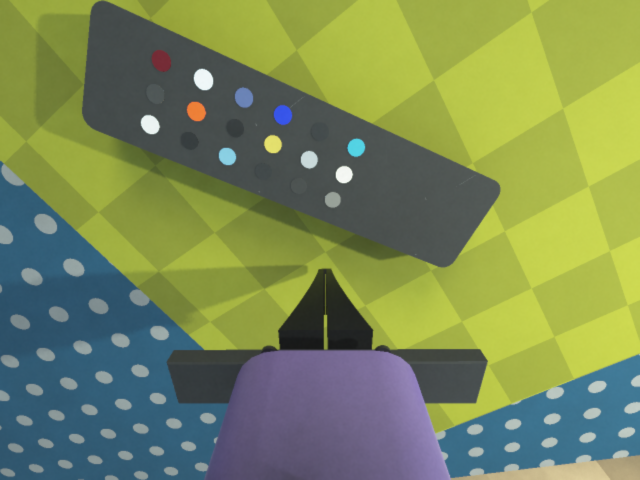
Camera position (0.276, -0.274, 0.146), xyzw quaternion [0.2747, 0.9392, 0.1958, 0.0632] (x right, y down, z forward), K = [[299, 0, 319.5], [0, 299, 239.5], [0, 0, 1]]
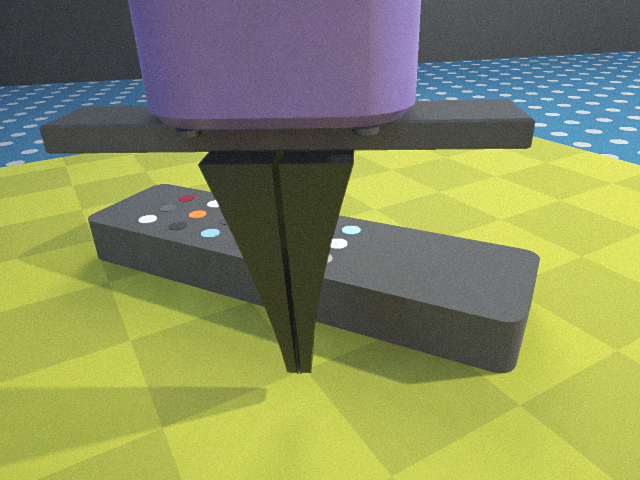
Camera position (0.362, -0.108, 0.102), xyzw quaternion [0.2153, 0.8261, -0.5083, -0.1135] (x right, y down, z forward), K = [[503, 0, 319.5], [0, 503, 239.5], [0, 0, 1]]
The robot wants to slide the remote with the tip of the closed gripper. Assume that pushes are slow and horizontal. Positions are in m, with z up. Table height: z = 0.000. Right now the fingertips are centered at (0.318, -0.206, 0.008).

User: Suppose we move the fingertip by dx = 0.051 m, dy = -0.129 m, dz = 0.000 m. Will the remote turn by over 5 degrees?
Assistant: No.
